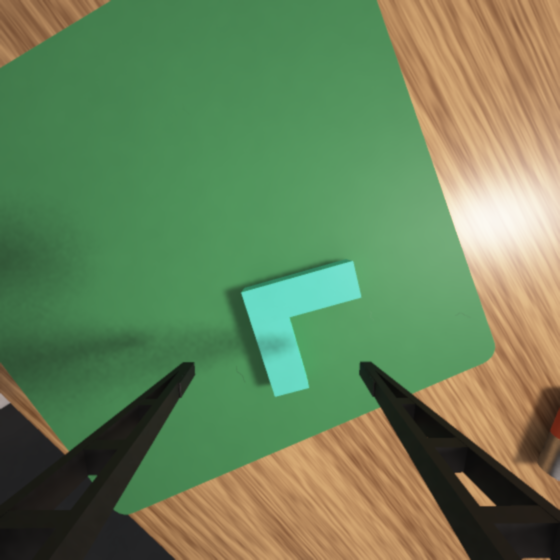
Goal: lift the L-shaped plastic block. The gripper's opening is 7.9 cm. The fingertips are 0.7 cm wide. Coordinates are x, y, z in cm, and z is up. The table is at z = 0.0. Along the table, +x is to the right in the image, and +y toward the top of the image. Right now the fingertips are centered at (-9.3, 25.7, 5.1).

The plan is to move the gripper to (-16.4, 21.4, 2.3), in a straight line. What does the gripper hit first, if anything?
Nothing

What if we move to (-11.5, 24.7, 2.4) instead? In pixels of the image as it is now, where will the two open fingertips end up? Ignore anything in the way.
(176, 359) and (306, 358)

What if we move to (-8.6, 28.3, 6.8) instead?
(191, 330) and (395, 330)
